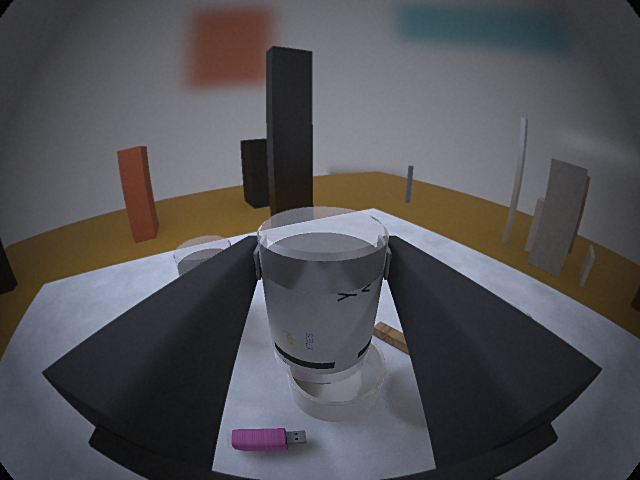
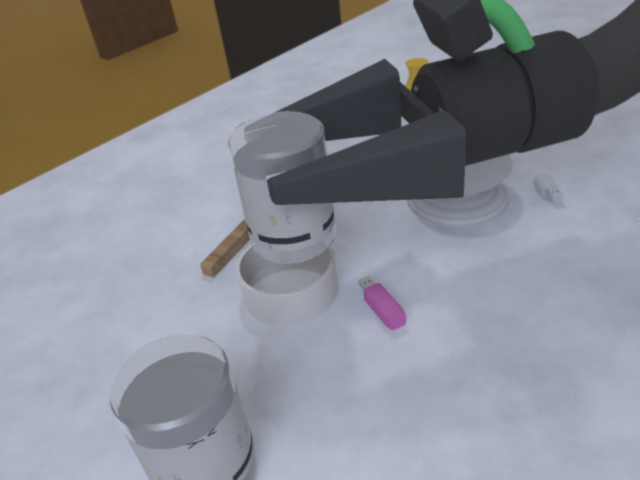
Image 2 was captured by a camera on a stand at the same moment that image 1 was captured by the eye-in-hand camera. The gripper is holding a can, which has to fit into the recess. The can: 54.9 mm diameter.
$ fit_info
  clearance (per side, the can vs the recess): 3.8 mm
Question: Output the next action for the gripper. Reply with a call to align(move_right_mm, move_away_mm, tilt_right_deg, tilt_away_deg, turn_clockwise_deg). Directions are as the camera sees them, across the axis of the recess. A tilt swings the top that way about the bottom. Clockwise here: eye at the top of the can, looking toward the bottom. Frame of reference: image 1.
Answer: align(9.8, 7.8, 0, 0, 0)
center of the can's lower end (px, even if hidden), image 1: (321,347)
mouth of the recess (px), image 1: (336,362)
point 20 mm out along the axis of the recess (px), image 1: (337,343)
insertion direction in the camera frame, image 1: [0.00, 0.91, 0.41]
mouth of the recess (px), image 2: (285,261)
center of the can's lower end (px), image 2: (293,238)
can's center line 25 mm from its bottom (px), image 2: (288,205)
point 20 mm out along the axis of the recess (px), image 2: (280,237)
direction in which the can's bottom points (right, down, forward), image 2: [0.11, 0.79, 0.60]
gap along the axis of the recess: 24.8 mm
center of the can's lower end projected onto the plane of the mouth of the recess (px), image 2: (299,267)
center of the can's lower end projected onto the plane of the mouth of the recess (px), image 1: (321,370)
